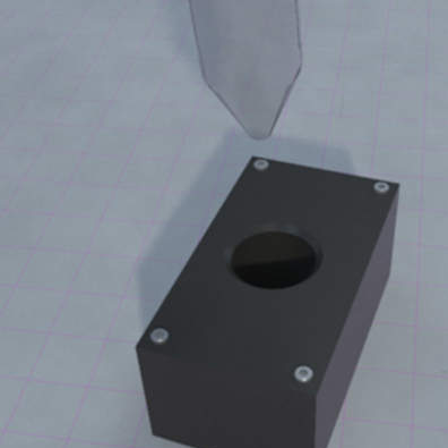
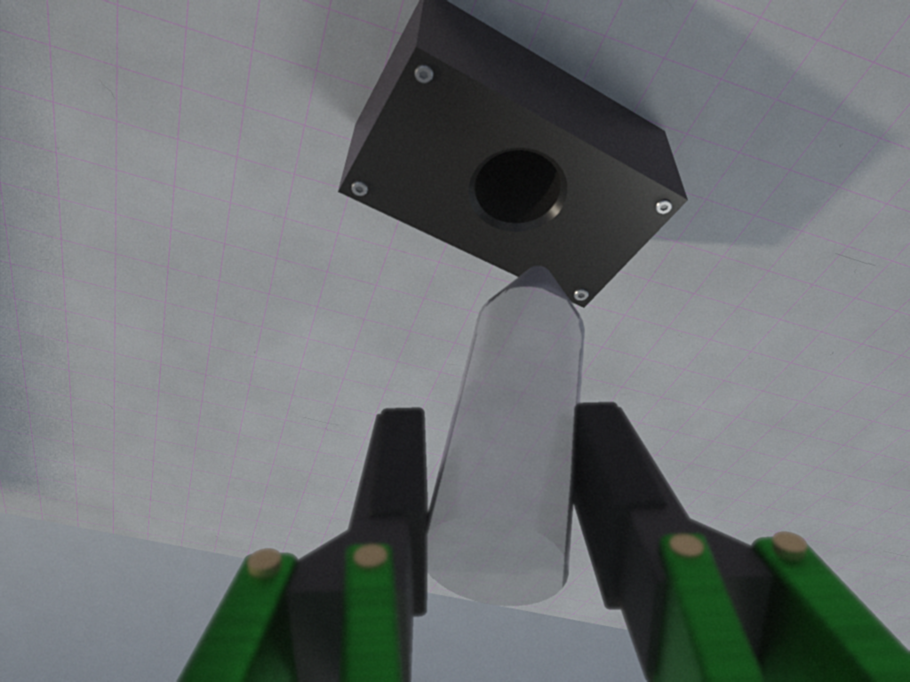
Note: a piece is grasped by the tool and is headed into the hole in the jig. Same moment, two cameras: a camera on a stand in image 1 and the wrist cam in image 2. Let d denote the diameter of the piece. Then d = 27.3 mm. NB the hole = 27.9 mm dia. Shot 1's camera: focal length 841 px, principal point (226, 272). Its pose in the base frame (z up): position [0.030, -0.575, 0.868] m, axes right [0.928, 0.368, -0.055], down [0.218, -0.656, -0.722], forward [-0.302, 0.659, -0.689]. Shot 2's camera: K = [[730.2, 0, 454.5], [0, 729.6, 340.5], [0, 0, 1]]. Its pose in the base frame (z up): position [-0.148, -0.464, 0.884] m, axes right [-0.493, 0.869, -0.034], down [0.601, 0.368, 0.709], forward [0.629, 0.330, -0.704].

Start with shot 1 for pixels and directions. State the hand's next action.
Swing the piece's back end 4° right and 9° away from the camera, pivoting on its leading end. Move the piece 3.0 mm right and 4.0 mm toward the camera. Then guide it straight in.
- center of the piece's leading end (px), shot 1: (260, 132)
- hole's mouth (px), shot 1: (273, 254)
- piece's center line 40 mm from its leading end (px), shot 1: (245, 15)
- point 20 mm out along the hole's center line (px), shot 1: (272, 206)
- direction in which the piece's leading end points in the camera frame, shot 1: [0.12, 0.60, 0.79]
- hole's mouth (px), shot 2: (517, 191)
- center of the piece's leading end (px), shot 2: (538, 276)
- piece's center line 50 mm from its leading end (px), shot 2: (518, 401)
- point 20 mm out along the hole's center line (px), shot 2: (519, 229)
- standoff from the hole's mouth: 44.7 mm
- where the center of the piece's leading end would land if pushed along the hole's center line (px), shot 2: (532, 185)
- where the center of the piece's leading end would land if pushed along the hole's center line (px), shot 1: (263, 246)
